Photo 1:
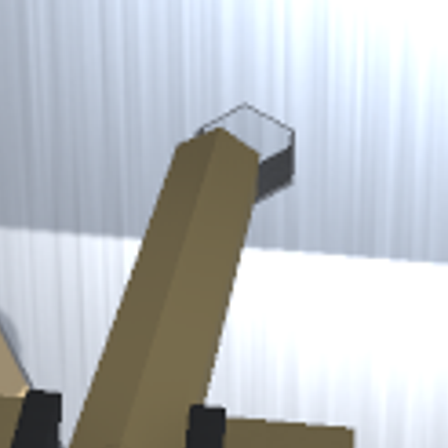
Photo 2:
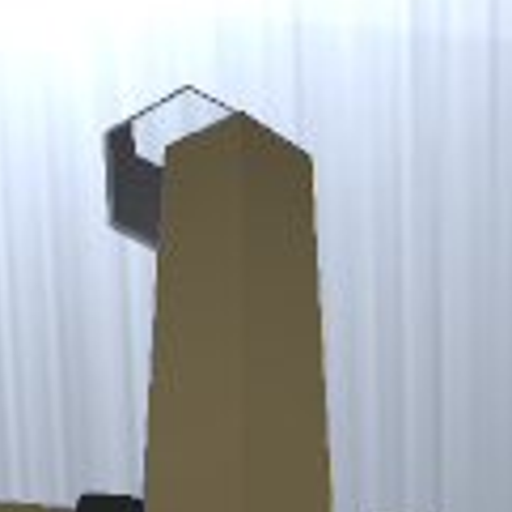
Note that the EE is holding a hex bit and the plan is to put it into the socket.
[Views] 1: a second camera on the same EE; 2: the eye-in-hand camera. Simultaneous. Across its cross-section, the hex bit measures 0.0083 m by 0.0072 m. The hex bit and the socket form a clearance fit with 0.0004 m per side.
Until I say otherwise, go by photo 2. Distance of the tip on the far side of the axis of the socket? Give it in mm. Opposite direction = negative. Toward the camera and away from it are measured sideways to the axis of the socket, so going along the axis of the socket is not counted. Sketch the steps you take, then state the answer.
Photo 2: tip at (235, 188), socket at (191, 179)
Photo 1: tip at (217, 169), socket at (245, 157)
Let g be the gap along the axis, d the offset away from photo 2's camera, and s the offset to the right in photo 2
s ≈ 2.2 mm
In photo 2 it looks -0.1 mm out along the axis: 0.37 g + 0.93 d - 0.02 s = -0.1
In photo 1 it looks 1.1 mm out along the axis: 0.33 g - 0.93 d - 0.18 s = 1.1
Solving: g = 2.1 mm, d = -0.9 mm
Final answer: -0.9

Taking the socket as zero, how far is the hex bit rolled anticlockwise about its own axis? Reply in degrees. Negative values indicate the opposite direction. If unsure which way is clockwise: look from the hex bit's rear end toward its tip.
-5

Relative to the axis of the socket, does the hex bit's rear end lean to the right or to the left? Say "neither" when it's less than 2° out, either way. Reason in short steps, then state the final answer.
Tip at (235, 188)
30 mm back along its center line: (234, 421)
If it were straight, that would be at (177, 449)
The difference has a component of 48.7 px to the right
At about 24.09 px/mm, that's 48.7 / 24.09 = 2.0 mm
Its rear end leans asin(2.0 / 30) = 4° that way, so its tip points to the left
Final answer: right

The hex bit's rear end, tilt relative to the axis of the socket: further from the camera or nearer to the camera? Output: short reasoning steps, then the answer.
If it were straight, the hex bit would be seen about 22° from end-on
It's seen about 19° from end-on
Its rear end leans 22 - 19 = 3° nearer to the camera, so its tip points further from the camera
Final answer: nearer
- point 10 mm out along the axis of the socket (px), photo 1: (242, 196)
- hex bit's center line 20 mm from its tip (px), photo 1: (188, 263)
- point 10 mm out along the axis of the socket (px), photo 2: (172, 255)
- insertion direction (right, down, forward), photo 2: [0.08, -0.42, 0.90]
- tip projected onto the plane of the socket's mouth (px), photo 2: (238, 173)
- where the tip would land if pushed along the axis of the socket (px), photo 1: (217, 161)
